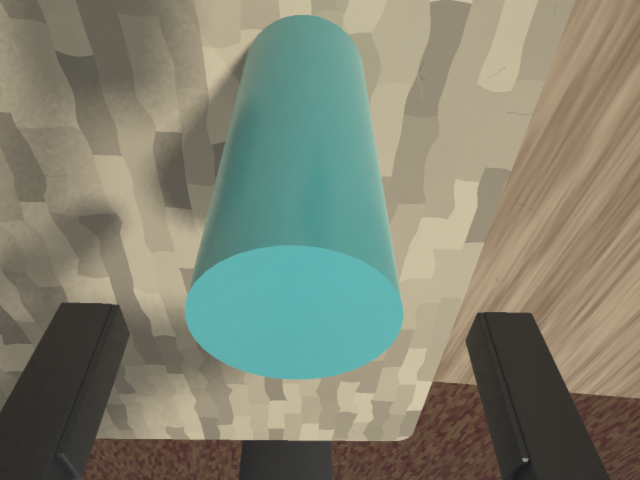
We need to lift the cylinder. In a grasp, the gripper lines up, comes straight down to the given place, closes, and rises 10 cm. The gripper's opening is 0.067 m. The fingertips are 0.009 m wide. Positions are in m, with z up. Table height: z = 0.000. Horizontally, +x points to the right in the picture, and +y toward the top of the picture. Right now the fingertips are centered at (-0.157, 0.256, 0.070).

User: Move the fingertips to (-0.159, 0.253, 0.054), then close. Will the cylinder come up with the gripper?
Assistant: No
